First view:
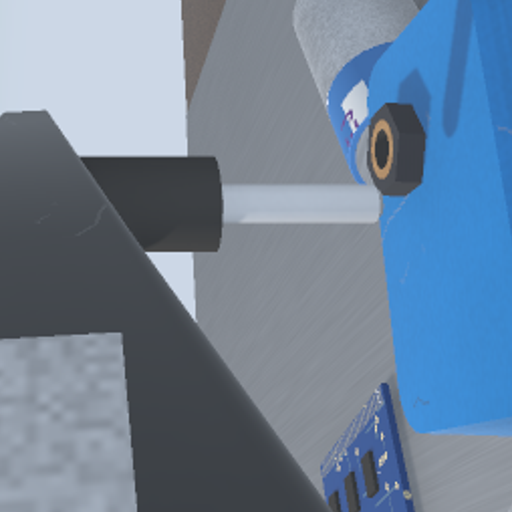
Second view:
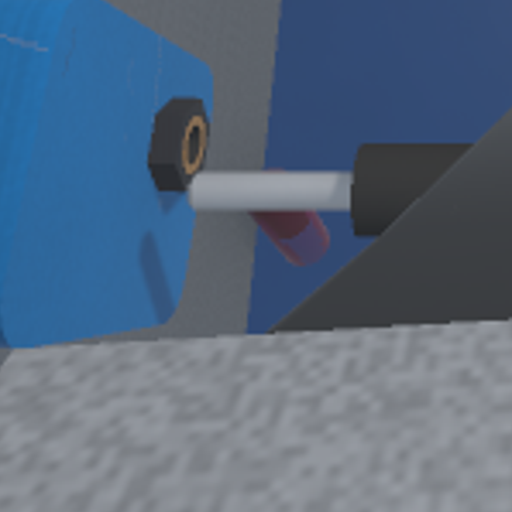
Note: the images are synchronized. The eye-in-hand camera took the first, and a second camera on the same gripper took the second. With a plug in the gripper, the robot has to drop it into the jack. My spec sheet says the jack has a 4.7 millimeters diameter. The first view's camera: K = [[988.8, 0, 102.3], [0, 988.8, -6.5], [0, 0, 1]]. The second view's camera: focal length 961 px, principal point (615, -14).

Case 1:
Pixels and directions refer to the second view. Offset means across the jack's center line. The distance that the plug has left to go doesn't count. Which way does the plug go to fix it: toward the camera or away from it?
Away from the camera, 8.7 mm.
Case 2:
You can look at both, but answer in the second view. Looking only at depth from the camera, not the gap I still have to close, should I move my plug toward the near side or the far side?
Toward the far side.
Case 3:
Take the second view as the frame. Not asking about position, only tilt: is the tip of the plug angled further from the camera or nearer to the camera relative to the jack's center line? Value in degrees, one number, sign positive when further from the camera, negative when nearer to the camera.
2
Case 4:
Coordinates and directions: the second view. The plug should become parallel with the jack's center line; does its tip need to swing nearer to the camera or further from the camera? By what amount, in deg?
2 degrees nearer
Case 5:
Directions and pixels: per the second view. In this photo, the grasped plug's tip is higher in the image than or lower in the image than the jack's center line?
Lower
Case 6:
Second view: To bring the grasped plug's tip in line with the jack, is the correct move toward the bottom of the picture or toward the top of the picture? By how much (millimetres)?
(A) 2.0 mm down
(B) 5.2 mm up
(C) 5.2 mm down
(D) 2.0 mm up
B
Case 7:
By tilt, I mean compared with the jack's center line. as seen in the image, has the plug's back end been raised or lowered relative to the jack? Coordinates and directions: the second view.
it's been raised.
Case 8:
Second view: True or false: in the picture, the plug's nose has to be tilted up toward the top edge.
True
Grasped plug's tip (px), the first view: (379, 203)
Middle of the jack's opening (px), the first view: (382, 149)
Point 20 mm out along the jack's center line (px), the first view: (215, 140)
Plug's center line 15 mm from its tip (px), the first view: (242, 203)
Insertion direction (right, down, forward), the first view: [0.99, 0.06, 0.08]
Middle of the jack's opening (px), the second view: (193, 144)
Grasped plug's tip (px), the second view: (191, 191)
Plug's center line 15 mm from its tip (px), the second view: (332, 190)
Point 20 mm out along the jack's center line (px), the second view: (366, 153)
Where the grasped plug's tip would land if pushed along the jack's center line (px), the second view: (159, 190)
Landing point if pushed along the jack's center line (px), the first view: (409, 204)
